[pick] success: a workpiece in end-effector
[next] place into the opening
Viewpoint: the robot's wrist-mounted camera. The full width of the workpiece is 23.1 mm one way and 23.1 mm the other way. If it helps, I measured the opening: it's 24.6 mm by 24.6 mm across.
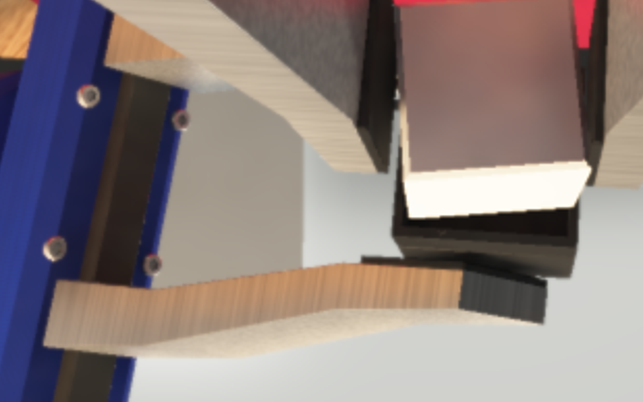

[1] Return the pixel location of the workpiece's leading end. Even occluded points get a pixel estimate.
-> x=485, y=133

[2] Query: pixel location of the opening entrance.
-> x=489, y=149

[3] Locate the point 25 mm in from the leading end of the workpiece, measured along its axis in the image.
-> x=490, y=88

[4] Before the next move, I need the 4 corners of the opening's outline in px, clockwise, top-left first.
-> x=415, y=66, x=575, y=75, x=568, y=236, x=401, y=226

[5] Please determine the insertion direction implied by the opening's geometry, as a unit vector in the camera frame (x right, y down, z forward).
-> [0.05, 0.34, 0.94]

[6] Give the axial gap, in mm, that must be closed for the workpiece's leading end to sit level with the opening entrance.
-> Unclear from nearly end-on: probably 2 to 23 mm. A side view would help.

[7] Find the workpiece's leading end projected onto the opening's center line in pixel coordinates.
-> x=488, y=137

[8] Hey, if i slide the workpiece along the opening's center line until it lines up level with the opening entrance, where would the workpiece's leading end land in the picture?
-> x=486, y=146

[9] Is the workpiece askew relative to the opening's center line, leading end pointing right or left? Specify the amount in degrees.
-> Left, 3.2°

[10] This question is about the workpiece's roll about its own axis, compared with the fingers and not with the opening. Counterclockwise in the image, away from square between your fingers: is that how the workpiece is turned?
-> Yes

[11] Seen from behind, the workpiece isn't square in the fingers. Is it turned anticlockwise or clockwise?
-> anticlockwise

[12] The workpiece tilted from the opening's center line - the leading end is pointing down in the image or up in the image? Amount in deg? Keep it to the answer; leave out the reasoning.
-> Up, 0.3°

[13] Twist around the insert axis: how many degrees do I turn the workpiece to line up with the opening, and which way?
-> 8.3°, clockwise
